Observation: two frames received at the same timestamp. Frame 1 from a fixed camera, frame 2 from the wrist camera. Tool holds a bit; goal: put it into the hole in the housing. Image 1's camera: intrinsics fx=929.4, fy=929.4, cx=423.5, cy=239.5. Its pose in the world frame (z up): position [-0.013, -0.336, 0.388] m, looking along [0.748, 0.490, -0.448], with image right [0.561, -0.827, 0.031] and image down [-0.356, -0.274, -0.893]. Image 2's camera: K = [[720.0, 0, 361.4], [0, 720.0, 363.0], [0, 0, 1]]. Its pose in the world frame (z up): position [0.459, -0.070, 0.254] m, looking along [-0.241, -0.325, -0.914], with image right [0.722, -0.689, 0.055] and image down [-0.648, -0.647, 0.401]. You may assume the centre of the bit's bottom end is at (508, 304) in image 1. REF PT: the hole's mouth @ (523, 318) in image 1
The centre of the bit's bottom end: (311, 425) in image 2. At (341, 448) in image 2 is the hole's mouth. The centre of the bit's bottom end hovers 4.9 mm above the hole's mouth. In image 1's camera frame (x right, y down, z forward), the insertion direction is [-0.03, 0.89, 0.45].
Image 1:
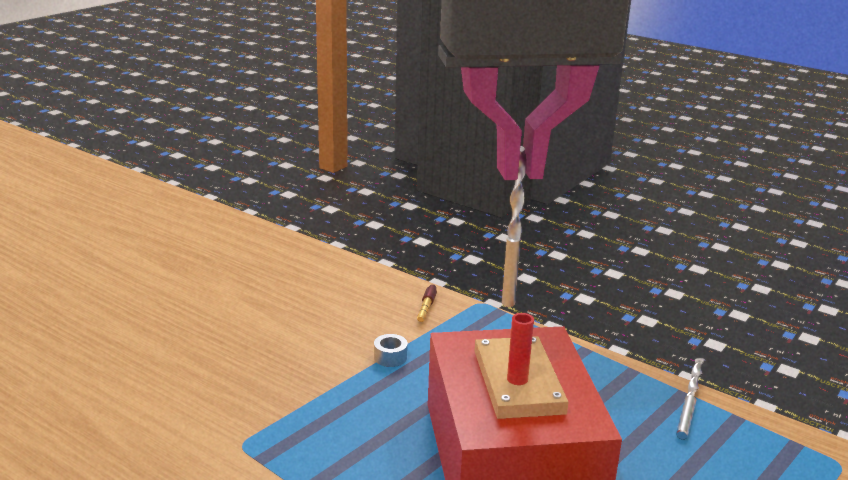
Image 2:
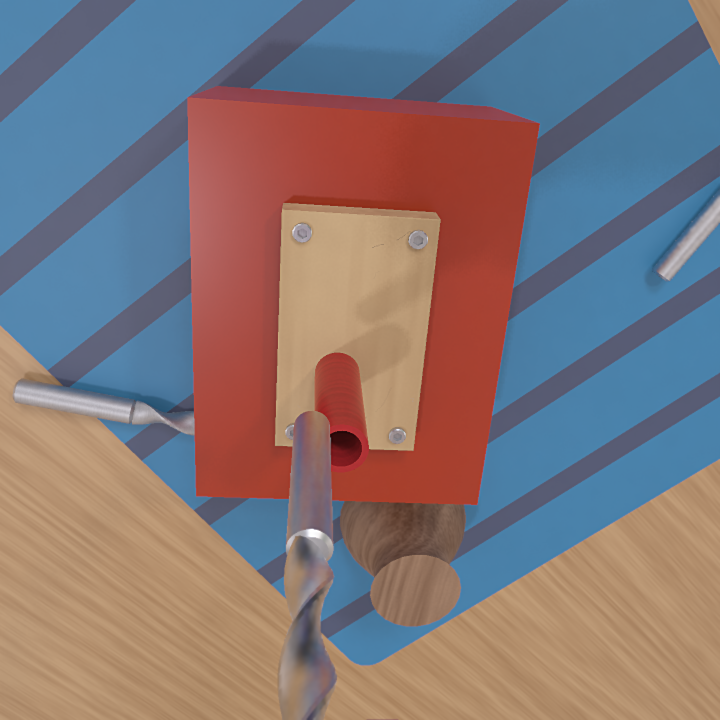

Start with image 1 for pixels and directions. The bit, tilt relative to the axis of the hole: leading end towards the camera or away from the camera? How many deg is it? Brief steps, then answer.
If it were straight, the bit would be seen about 60° from end-on
It's seen about 60° from end-on
Its rear end leans 60 - 60 = 0°
Final answer: 0°

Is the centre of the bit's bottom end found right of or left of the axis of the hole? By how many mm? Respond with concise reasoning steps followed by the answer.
Leading end at (508, 304), hole at (523, 318)
Gap along the axis ≈ 4.9 mm
Pushed straight in, it lands at (507, 311)
Its miss has a component of 15.9 px left
Scale that way ≈ 1.74 px/mm
Offset = 15.9 / 1.74 = 9.1 mm
Final answer: left, 9.1 mm

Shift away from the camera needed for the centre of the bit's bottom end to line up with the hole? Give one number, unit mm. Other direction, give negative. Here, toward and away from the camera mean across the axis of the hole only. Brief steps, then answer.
Image 1: leading end at (508, 304), hole at (523, 318)
Image 2: leading end at (311, 425), hole at (341, 448)
Let g be the gap along the axis, d the offset away from image 1's camera, and s the offset to the right in image 1
s ≈ -9.2 mm
In image 1 it looks 7.4 mm out along the axis: 0.86 g + 0.52 d + 0.01 s = 7.4
In image 2 it looks -5.6 mm out along the axis: 0.51 g - 0.8 d + 0.32 s = -5.6
Solving: g = 4.8 mm, d = 6.4 mm
Final answer: -6.4
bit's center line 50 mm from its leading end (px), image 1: (514, 226)
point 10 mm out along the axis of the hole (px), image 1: (524, 303)
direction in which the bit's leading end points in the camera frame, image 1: [-0.03, 0.89, 0.45]
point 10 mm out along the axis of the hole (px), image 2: (342, 472)
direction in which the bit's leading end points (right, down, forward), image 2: [-0.05, -0.40, 0.91]
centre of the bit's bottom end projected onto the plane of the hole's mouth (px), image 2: (312, 414)
